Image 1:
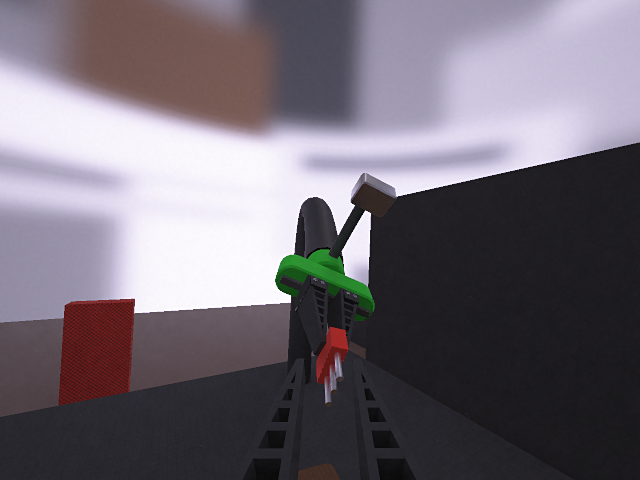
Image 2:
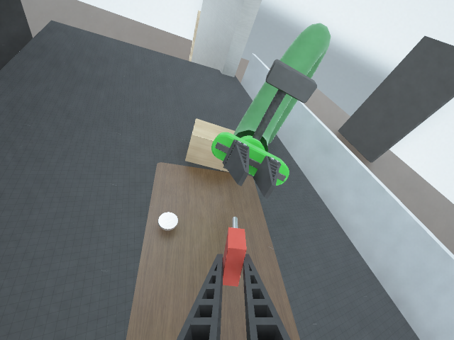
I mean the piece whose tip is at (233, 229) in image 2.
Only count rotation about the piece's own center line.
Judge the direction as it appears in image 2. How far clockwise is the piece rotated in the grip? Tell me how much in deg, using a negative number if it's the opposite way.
9

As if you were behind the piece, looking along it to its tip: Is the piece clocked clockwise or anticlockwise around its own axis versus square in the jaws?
clockwise

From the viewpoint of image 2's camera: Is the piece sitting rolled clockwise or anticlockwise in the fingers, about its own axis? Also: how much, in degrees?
clockwise, 9 degrees

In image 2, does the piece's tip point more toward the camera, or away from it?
away

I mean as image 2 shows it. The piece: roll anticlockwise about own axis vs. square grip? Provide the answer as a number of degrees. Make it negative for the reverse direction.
-9
